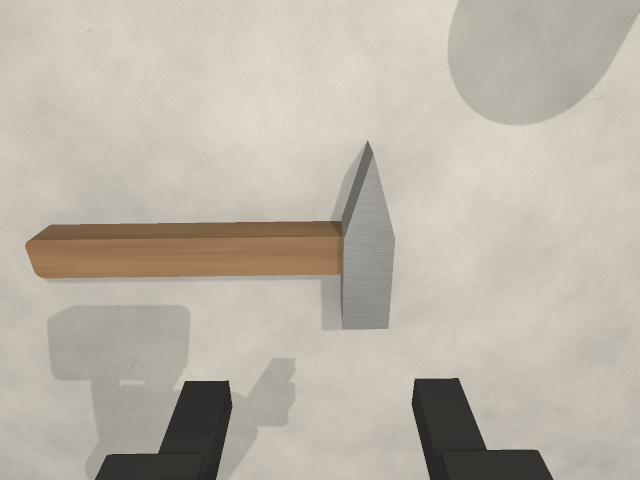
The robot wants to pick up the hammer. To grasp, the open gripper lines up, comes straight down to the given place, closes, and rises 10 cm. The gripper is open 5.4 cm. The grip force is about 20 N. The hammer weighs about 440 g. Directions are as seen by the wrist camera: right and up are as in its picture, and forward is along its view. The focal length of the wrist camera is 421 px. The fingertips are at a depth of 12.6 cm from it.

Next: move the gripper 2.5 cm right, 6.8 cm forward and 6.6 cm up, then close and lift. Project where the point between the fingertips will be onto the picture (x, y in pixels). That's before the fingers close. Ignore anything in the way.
(375, 194)

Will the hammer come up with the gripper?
No

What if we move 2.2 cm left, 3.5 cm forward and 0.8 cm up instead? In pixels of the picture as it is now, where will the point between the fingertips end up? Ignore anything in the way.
(263, 336)

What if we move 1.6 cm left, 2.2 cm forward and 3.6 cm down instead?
(275, 469)
